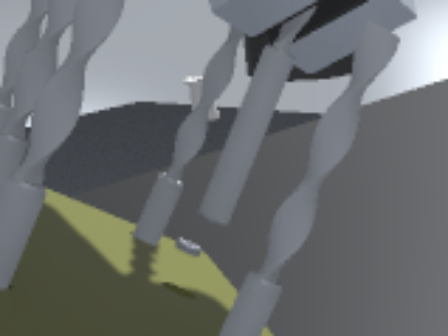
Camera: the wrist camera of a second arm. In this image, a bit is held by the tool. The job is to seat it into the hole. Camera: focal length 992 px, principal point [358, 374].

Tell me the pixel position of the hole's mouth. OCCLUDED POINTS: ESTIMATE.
[179, 290]
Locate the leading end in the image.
[211, 220]
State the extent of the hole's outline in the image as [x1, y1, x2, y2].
[162, 282, 196, 298]
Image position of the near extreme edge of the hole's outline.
[177, 293]
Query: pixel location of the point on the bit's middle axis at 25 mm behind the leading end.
[286, 35]
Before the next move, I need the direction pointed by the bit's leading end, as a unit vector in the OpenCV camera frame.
[-0.40, 0.89, 0.20]
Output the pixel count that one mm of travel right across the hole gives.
7.7
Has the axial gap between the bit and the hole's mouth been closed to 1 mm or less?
no
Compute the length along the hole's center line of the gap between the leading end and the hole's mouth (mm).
10.2 mm
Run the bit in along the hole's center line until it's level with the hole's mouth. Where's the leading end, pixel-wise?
[179, 291]
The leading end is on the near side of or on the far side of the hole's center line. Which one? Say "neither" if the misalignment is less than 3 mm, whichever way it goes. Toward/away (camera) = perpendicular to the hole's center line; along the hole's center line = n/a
neither
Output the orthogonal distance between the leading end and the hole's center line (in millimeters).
0.2 mm
